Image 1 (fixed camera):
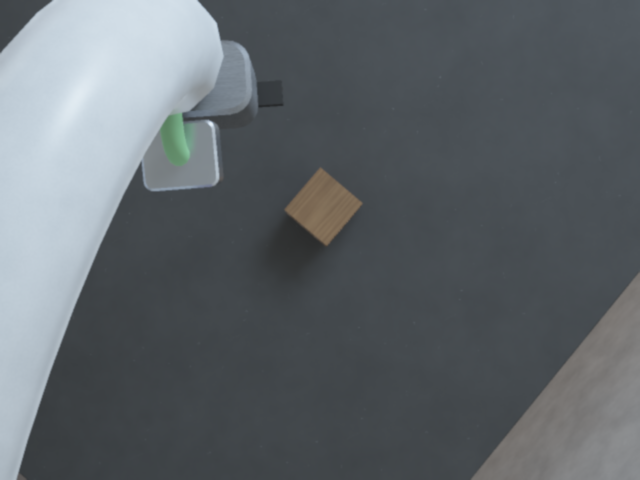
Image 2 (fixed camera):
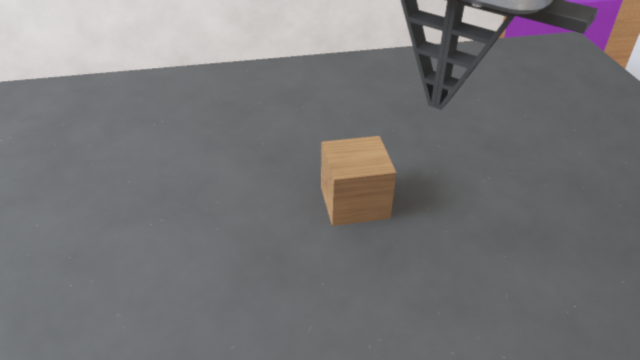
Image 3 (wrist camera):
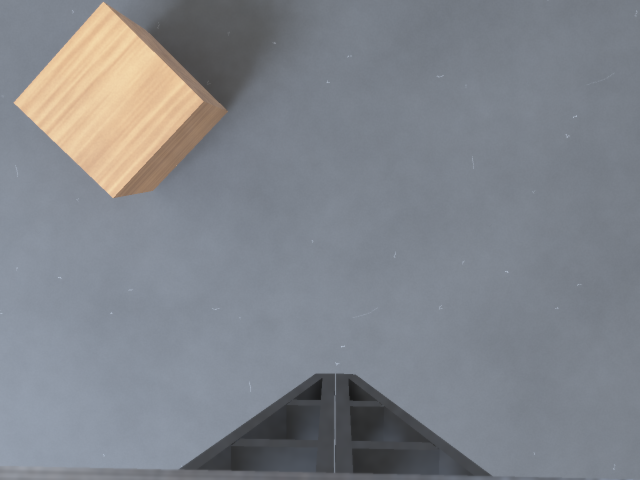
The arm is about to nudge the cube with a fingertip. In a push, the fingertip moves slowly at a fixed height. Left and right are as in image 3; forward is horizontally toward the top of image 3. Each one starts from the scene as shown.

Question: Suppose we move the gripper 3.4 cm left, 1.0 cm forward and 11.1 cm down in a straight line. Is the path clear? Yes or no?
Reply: Yes

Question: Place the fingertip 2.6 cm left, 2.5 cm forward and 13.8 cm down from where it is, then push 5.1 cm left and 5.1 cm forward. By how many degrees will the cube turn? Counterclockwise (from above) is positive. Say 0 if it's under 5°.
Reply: 26

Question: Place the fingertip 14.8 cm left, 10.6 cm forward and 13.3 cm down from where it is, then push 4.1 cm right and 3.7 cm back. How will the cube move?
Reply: It slides, and turns counterclockwise by about 20° (seen from above).
